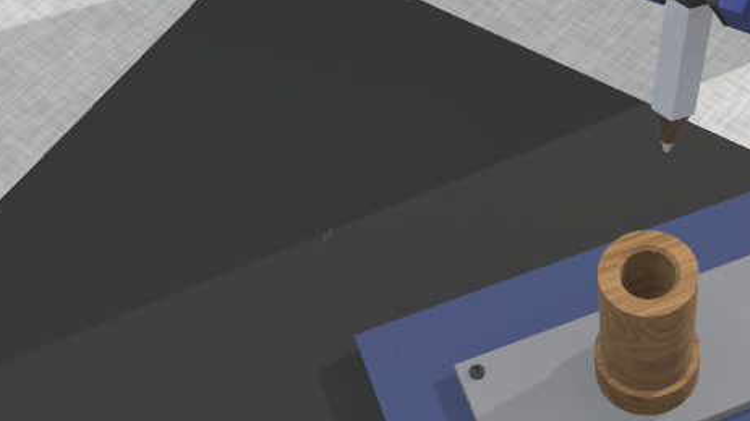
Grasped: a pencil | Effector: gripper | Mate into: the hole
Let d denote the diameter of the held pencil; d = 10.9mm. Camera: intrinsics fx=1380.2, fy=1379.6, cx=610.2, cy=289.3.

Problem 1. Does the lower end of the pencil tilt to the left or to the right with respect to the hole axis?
Left
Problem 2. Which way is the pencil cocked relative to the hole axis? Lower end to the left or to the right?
Left
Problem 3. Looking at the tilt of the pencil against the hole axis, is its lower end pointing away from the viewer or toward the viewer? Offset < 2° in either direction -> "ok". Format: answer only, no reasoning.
ok
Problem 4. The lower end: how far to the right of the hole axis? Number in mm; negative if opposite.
4
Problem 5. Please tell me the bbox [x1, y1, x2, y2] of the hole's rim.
[619, 248, 676, 296]
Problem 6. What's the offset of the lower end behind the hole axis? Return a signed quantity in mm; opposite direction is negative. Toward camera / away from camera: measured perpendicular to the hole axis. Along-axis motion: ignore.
-3
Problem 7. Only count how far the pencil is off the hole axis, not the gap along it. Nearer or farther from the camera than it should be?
nearer
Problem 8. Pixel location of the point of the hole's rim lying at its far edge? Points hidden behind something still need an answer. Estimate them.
[648, 248]
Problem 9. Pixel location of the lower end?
[666, 150]
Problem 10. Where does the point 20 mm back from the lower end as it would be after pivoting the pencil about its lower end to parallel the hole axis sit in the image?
[667, 93]
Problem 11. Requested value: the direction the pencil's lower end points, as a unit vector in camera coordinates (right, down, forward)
[-0.06, 0.52, 0.85]
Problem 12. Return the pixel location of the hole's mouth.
[648, 272]
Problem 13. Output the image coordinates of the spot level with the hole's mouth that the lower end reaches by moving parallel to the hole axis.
[662, 283]
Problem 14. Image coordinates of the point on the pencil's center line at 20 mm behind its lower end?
[675, 93]
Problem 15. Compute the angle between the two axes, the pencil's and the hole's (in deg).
5
